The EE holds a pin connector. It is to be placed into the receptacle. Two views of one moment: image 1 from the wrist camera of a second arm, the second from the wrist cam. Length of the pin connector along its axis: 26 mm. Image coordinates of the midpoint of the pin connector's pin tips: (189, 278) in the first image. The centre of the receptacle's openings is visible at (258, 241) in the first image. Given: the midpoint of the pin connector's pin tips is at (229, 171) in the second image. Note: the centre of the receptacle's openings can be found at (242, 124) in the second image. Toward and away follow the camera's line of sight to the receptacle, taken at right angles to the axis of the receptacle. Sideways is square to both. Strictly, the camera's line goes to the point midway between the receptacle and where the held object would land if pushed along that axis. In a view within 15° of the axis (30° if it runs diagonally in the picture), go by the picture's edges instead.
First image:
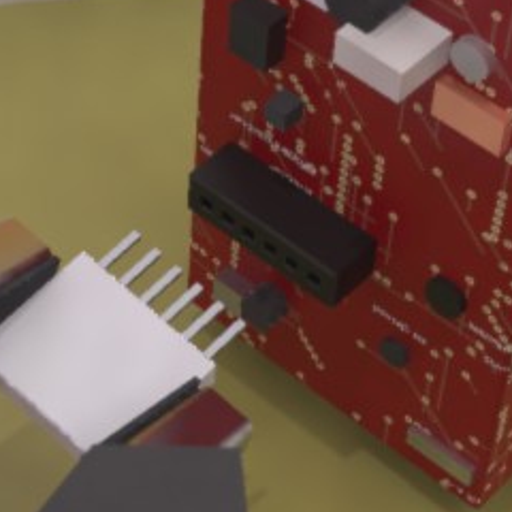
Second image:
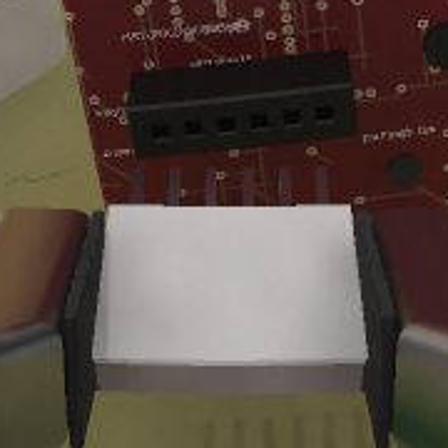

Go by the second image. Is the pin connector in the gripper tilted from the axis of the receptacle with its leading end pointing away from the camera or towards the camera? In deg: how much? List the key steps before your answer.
If it were straight, the pin connector would be seen about 34° from end-on
It's seen about 42° from end-on
Its rear end leans 42 - 34 = 8° away from the camera, so its leading end points towards the camera
Final answer: 8° towards
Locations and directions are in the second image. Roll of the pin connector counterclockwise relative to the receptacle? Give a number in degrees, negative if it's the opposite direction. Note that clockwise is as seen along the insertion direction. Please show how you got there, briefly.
Across its leading end, its midline runs from (134, 170) to (325, 170)
Matched to the receptacle, that would run from (135, 179) to (325, 161)
So it's rolled about 7° clockwise
Final answer: -7
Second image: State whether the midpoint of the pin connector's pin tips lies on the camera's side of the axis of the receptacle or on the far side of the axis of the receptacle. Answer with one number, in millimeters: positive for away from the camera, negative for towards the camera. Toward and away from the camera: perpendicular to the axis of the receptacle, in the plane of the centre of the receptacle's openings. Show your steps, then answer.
The second image: leading end at (229, 171), receptacle at (242, 124)
The first image: leading end at (189, 278), receptacle at (258, 241)
Let g be the gap along the axis, d the offset away from the second image's camera, and s the offset to the right in the second image
s ≈ -1.4 mm
In the second image it looks 4.6 mm out along the axis: 0.53 g + 0.85 d + 0.01 s = 4.6
In the first image it looks 9.3 mm out along the axis: 0.86 g + 0.48 d - 0.18 s = 9.3
Solving: g = 11.5 mm, d = -1.7 mm
Final answer: -1.7
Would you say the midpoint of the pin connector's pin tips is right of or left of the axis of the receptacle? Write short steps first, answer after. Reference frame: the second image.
Leading end at (229, 171), receptacle at (242, 124)
Gap along the axis ≈ 11.5 mm
Pushed straight in, it lands at (229, 111)
Its miss has a component of 13.0 px left
Scale that way ≈ 9.48 px/mm
Offset = 13.0 / 9.48 = 1.4 mm
Final answer: Left
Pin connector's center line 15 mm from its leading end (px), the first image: (103, 357)
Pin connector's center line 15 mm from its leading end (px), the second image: (229, 283)
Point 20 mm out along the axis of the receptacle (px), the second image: (245, 236)
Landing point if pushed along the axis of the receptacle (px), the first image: (252, 226)
